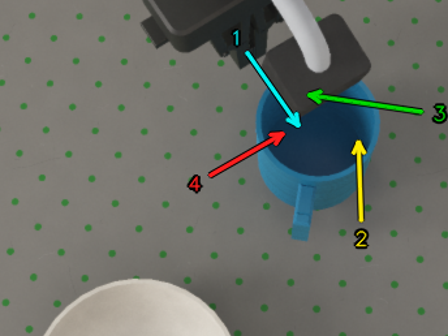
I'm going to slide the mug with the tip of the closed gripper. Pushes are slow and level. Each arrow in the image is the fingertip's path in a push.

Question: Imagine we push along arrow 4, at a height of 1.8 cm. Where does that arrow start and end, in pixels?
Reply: From (210, 175) to (282, 134)

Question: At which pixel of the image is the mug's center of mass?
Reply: (313, 150)

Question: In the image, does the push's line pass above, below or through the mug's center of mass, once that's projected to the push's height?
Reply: Above it

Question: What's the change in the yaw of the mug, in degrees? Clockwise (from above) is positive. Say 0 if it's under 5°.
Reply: 44
